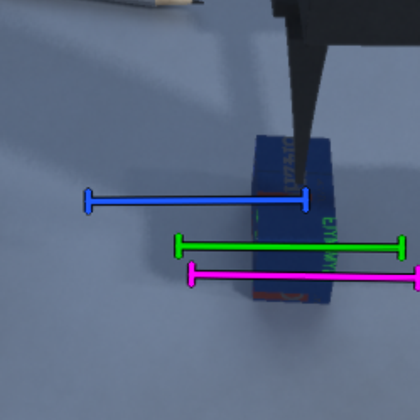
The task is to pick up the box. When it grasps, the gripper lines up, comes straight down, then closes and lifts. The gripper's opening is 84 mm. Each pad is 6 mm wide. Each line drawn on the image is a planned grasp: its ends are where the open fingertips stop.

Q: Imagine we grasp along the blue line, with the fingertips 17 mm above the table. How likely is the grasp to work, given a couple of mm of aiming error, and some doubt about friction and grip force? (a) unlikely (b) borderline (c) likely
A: a
